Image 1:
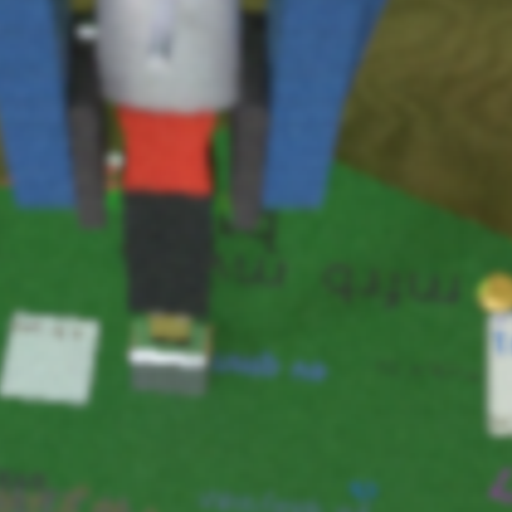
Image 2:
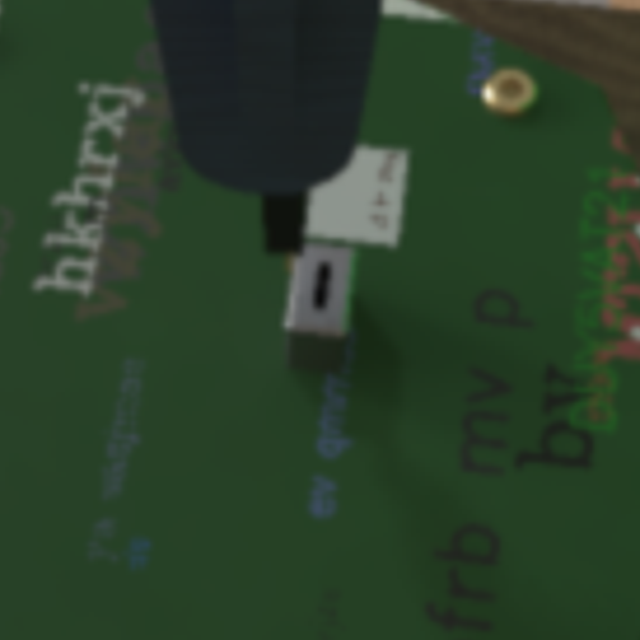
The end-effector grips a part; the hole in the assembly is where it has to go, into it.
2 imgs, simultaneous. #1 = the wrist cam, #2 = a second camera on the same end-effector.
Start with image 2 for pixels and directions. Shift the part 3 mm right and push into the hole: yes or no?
No. Tilt the part's back end 2 deg right, pivoting on its tip. Then make that move, and slide it straight in.
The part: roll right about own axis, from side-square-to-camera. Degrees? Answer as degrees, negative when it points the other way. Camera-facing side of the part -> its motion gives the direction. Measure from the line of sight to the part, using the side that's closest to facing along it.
-8
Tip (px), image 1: (170, 335)
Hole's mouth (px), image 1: (171, 339)
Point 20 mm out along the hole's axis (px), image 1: (170, 229)
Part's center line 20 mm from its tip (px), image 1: (169, 226)
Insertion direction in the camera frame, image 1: [0.00, 0.42, 0.91]
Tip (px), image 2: (292, 252)
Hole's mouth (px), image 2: (322, 285)
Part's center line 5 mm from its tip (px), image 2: (290, 219)
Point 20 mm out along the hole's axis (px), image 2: (329, 147)
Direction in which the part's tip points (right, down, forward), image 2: [0.03, 0.43, 0.90]
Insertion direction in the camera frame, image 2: [0.00, 0.42, 0.91]
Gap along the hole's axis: 5 mm
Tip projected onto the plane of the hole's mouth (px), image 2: (291, 284)
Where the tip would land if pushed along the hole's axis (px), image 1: (170, 359)
